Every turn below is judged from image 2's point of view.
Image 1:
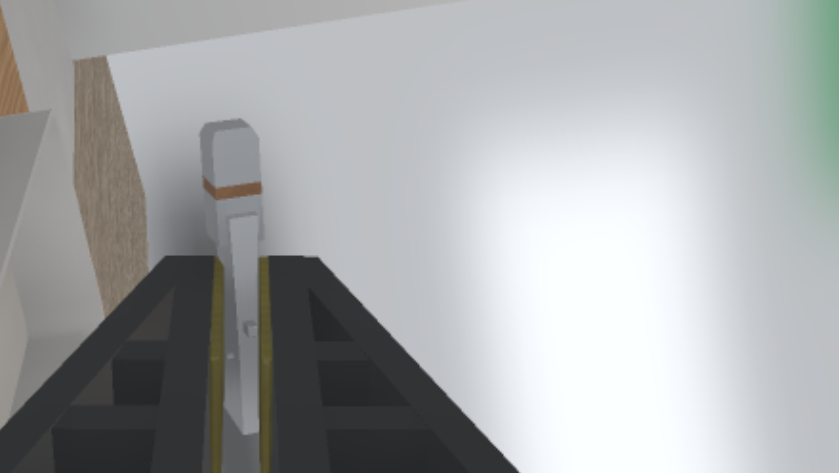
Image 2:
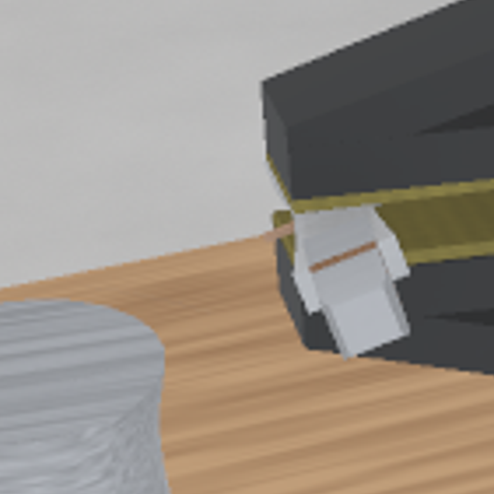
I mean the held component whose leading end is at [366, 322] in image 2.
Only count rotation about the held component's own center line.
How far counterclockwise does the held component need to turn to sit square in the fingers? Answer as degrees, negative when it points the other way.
-17

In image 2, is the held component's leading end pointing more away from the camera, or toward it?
Toward
